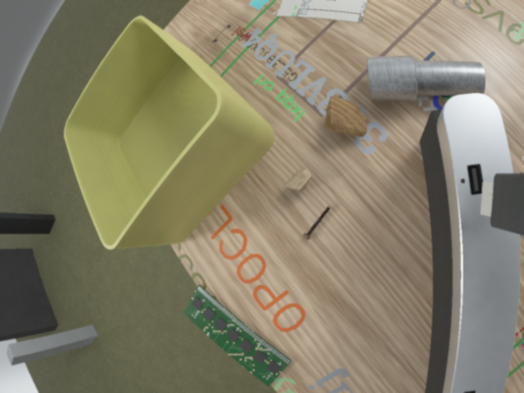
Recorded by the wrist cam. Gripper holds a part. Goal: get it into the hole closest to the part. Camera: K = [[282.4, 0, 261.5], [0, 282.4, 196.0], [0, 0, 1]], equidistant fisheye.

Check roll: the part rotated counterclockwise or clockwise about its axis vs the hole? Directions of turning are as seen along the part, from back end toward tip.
clockwise

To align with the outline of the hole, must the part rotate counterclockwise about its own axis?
yes

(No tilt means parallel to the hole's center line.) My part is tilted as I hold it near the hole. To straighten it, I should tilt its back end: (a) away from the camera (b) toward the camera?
b

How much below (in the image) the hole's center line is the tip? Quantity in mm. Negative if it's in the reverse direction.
8.1

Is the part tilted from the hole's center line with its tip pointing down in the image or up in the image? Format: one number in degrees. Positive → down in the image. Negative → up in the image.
-13

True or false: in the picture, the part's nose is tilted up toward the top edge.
True
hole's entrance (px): [475, 179]
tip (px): [486, 198]
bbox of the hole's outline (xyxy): [466, 163, 484, 195]
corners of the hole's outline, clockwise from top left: [466, 165], [480, 163], [484, 193], [470, 195]
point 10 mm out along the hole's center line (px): [483, 175]
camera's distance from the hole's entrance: 12.3 cm
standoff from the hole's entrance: 12.5 mm
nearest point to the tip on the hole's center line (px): [485, 174]
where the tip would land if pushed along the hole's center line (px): [476, 200]
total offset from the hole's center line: 8.4 mm
